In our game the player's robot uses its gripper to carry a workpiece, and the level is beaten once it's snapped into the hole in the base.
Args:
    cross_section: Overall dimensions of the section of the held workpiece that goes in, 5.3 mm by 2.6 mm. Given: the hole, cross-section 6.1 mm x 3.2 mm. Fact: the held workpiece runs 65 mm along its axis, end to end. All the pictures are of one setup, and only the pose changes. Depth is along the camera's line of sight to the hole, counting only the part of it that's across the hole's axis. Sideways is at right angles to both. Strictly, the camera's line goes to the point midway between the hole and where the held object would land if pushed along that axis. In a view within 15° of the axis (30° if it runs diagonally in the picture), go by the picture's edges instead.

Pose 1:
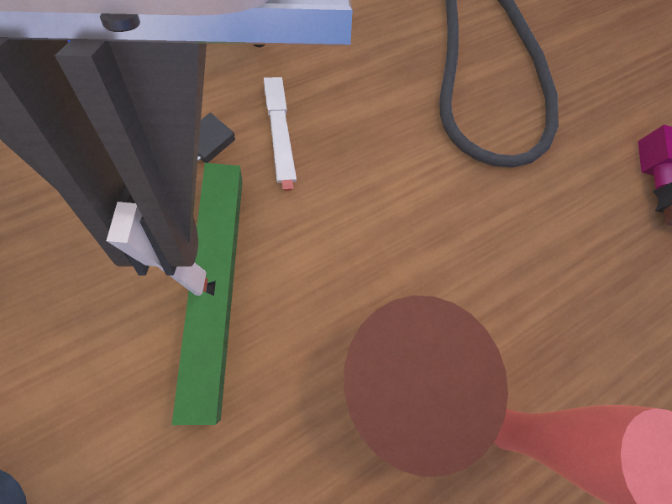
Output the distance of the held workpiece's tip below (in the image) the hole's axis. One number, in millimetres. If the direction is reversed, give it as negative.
0.6
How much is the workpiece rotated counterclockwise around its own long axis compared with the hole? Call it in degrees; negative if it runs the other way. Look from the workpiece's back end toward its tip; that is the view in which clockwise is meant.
-4
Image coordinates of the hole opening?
(210, 288)
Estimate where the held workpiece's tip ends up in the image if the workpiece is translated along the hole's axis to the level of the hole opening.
(206, 289)
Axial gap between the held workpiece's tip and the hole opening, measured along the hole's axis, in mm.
Hard to tell when looking along the axis: about 0 to 15 mm. A side view would help.

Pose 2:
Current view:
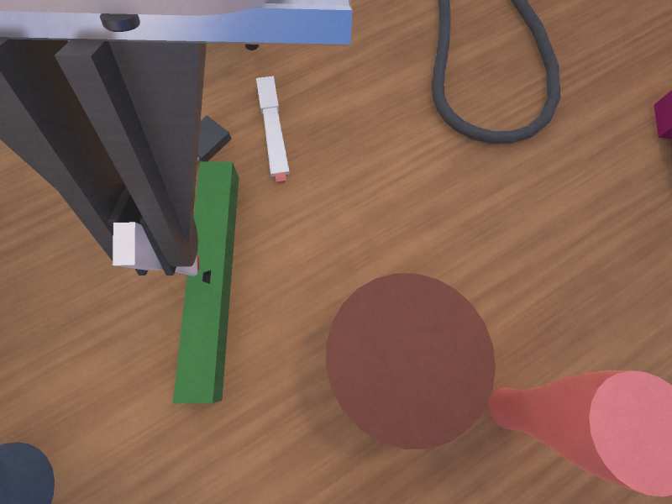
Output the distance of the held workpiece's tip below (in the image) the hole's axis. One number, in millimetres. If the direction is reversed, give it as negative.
-0.8
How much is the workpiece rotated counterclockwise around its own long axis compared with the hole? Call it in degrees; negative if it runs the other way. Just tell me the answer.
3
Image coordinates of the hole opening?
(206, 276)
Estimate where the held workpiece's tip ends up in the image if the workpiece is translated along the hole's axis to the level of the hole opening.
(208, 275)
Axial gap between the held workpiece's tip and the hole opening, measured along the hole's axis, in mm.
17.7 mm

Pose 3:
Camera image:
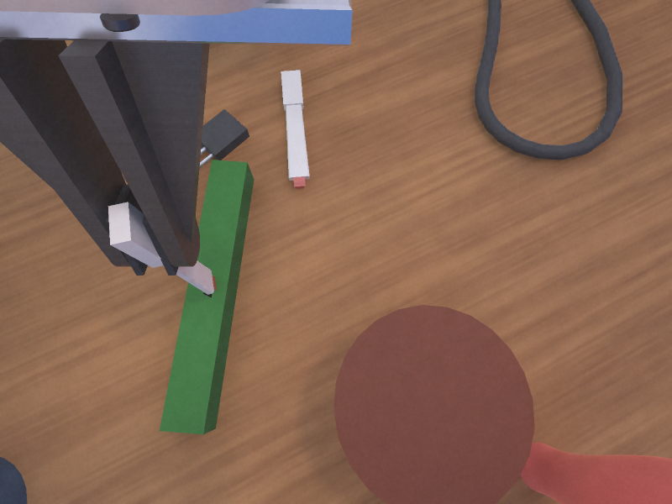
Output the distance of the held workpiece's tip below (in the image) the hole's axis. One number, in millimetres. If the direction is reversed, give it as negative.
-1.8
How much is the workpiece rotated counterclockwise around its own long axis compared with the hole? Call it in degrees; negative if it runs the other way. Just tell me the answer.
17
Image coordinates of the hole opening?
(208, 289)
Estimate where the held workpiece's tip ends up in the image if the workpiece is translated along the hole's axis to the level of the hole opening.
(213, 284)
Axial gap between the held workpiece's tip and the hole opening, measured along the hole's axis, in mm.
0.9 mm

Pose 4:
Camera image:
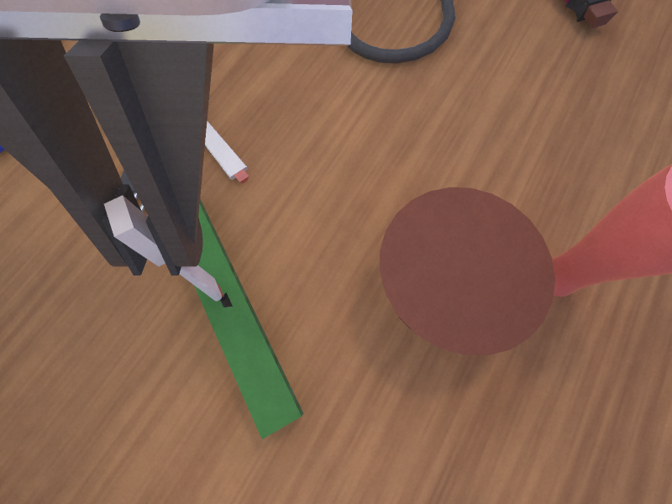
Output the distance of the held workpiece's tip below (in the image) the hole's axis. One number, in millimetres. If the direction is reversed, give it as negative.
-2.8
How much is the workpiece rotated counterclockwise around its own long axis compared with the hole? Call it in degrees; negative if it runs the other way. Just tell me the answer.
-1
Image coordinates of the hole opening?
(225, 301)
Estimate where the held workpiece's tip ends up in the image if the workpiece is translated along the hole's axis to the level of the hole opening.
(220, 294)
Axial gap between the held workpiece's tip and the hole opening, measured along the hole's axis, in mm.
2.7 mm

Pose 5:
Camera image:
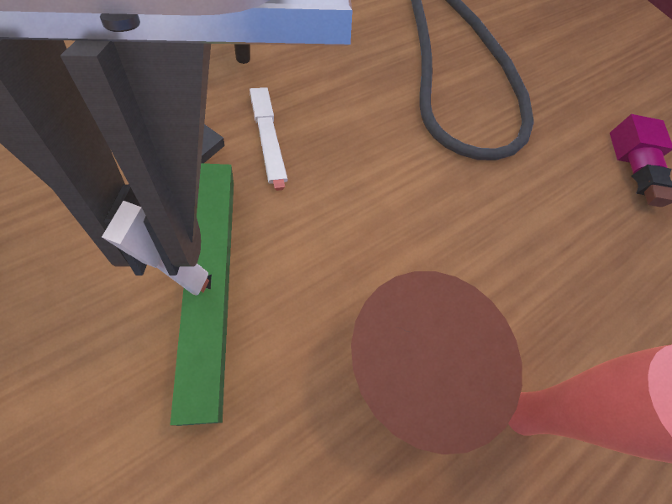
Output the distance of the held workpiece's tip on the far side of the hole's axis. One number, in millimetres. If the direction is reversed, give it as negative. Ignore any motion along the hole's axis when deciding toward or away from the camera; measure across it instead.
-1.6
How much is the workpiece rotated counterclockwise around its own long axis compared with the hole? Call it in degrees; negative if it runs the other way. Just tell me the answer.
-23
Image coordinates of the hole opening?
(206, 281)
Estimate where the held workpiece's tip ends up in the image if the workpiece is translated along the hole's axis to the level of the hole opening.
(204, 286)
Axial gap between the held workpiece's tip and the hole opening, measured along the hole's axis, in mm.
1.5 mm

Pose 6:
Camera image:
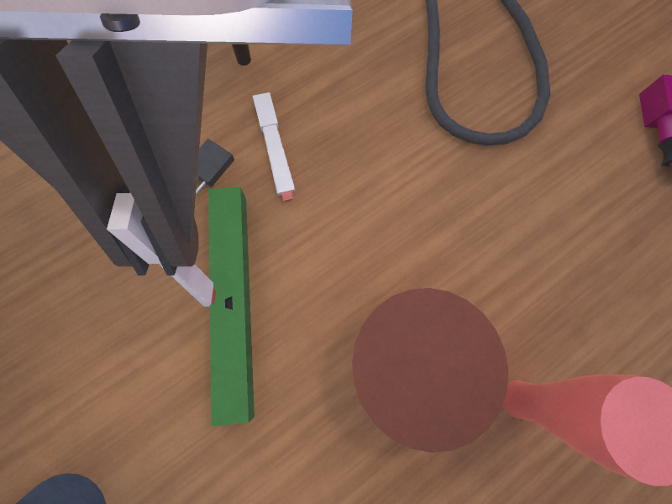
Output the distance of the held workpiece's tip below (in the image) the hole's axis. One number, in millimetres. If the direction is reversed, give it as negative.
1.4
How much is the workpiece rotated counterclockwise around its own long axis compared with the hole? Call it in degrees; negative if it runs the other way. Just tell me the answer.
-5
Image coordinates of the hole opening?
(228, 303)
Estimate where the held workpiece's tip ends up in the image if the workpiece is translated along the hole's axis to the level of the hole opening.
(228, 306)
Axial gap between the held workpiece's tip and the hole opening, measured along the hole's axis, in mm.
Hard to tell when looking along the axis: about 16 to 36 mm. A side view would help.

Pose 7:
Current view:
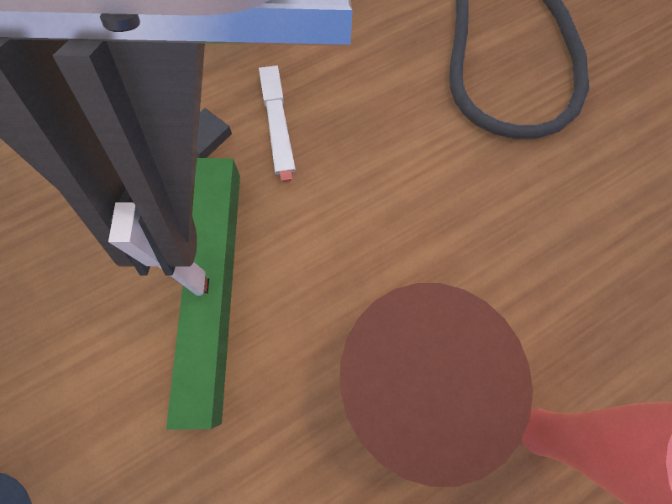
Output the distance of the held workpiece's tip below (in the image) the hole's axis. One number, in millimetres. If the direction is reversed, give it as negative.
0.0
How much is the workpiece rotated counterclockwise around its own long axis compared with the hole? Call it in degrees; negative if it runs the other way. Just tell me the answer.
0
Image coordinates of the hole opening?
(204, 286)
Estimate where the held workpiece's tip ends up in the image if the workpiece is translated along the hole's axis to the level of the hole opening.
(204, 286)
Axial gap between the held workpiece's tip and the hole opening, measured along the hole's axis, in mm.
0.8 mm

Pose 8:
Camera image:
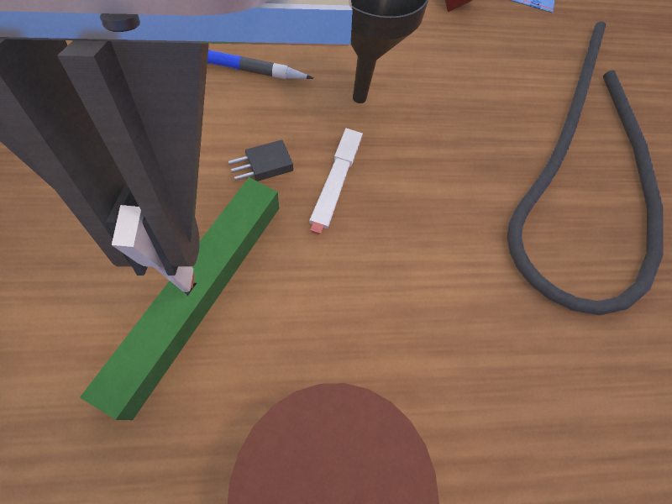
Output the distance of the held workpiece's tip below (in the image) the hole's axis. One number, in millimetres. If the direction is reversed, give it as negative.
-0.4
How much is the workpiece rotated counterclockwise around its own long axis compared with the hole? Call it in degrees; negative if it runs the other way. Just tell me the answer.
25
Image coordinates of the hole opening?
(188, 287)
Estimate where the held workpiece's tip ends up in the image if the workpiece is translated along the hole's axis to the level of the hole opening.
(194, 286)
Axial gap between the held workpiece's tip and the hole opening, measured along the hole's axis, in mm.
5.9 mm
